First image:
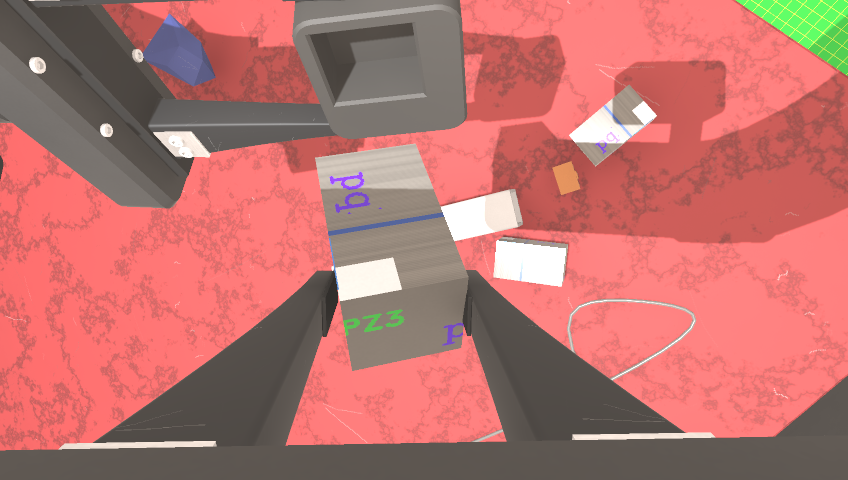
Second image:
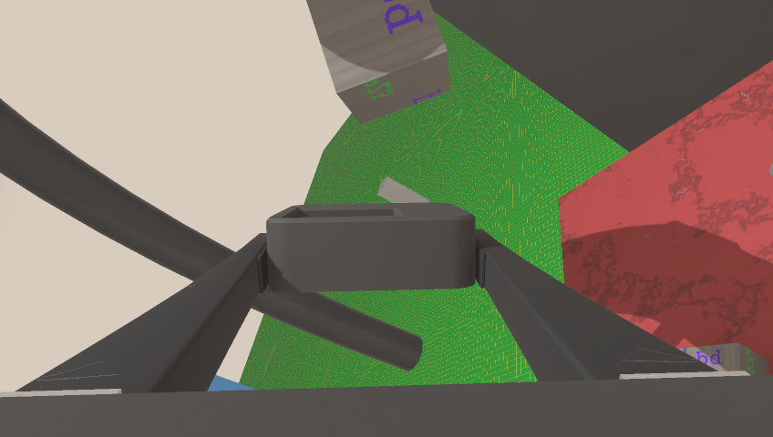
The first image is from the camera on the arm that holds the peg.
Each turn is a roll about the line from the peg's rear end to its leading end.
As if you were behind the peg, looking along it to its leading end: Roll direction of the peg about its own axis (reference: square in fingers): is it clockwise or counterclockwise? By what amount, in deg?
2° counterclockwise
